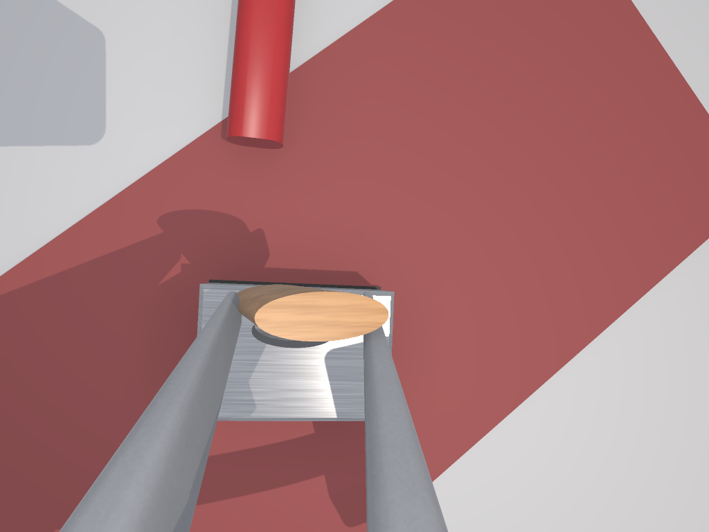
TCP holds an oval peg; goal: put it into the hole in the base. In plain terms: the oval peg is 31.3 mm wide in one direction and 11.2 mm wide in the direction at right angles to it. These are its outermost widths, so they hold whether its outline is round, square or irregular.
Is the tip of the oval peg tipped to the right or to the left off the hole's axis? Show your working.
Tip at [276, 300]
50 mm back along its center line: [313, 312]
If it were straight, that would be at [275, 311]
The difference has a component of 38.7 px to the right
At about 4.17 px/mm, that's 38.7 / 4.17 = 9.3 mm
Its rear end leans asin(9.3 / 50) = 11° that way, so its tip points to the left
Answer: left
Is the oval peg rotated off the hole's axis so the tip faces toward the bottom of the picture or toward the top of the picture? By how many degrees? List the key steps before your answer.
Tip at [276, 300]
50 mm back along its center line: [313, 312]
If it were straight, that would be at [275, 311]
The difference has a component of 2.4 px toward the bottom of the picture
At about 4.15 px/mm, that's 2.4 / 4.15 = 0.6 mm
Its rear end leans asin(0.6 / 50) = 1° that way, so its tip points toward the top of the picture
Answer: 1° up
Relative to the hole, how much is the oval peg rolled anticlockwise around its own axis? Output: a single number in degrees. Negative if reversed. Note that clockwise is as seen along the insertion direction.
3
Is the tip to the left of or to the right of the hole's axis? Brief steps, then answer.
Tip at [276, 300], hole at [293, 331]
Gap along the axis ≈ 27.8 mm
Pushed straight in, it lands at [277, 297]
Its miss has a component of 16.8 px to the left
Scale that way ≈ 2.54 px/mm
Offset = 16.8 / 2.54 = 6.6 mm
Answer: left
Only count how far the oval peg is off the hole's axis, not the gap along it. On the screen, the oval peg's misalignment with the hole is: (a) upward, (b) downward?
(a) upward
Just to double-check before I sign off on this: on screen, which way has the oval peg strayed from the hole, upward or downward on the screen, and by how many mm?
Upward, 13.6 mm
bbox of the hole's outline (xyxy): [252, 315, 334, 347]
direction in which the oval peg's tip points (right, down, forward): [-0.33, 0.01, 0.94]
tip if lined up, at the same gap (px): [296, 340]
